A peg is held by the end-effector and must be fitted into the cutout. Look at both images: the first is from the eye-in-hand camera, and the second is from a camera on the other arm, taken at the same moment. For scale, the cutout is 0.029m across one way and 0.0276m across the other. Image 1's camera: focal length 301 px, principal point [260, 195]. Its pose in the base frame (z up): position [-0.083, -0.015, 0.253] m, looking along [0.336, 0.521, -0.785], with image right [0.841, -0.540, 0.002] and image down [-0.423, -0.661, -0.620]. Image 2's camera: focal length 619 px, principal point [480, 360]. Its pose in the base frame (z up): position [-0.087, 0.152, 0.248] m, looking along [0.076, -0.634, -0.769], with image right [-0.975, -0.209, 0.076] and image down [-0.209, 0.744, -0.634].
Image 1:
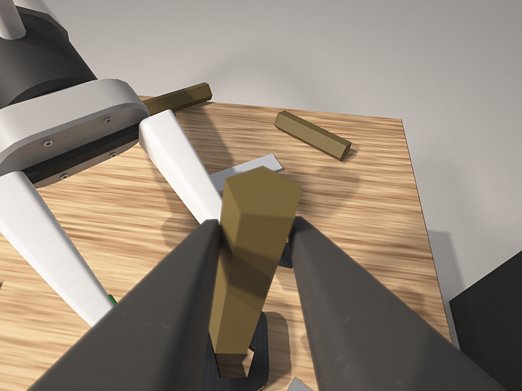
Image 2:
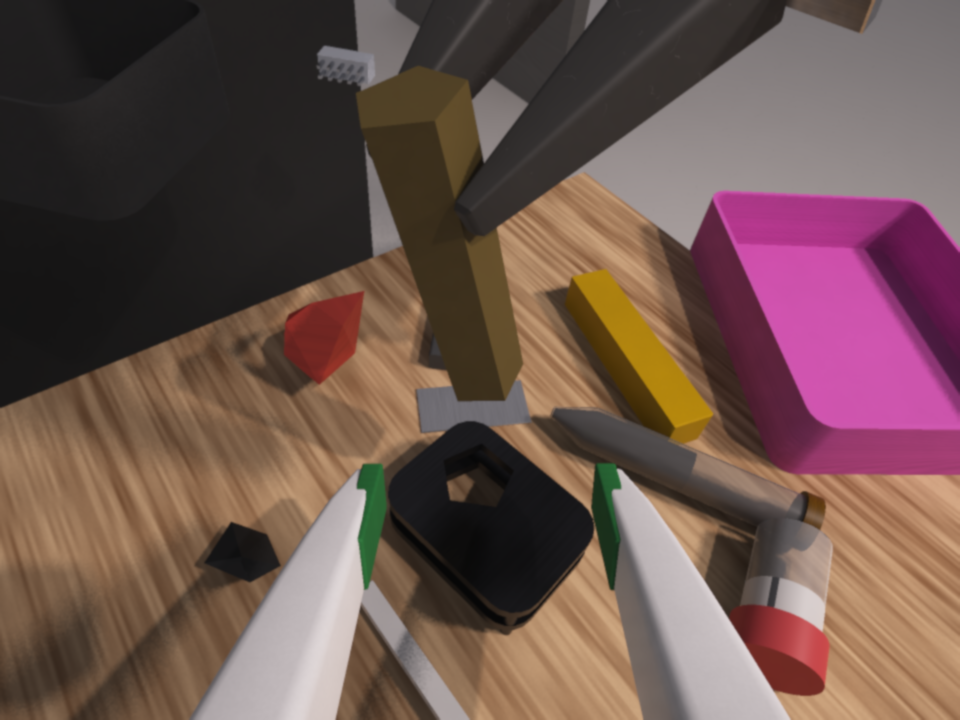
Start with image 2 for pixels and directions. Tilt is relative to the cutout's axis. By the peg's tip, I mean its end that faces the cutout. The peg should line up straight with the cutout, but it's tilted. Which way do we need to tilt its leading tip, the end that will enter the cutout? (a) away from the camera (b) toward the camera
b

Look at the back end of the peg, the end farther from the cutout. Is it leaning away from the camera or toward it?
Toward it

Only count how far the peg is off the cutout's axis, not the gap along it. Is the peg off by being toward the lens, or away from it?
Away from the lens, 1.9 mm.

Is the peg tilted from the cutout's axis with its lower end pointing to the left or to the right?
right

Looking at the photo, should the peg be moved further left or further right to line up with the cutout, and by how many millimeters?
Further right, 2.4 mm

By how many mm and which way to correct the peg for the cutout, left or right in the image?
2.4 mm right
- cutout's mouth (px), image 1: [233, 356]
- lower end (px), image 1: [231, 331]
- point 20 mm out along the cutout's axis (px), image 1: [231, 349]
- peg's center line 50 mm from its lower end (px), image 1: [244, 275]
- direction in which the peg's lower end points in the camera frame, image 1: [-0.17, 0.74, 0.65]
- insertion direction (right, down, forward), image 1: [0.00, 0.62, 0.78]
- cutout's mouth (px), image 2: [477, 475]
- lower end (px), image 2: [484, 374]
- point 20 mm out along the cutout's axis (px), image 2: [481, 449]
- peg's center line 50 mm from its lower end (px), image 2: [452, 259]
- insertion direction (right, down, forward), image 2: [-0.08, 0.63, 0.77]
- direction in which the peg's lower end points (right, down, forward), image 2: [0.17, 0.62, 0.76]
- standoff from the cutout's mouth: 62.8 mm
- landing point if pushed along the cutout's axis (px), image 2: [471, 470]
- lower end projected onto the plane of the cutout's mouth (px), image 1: [238, 356]
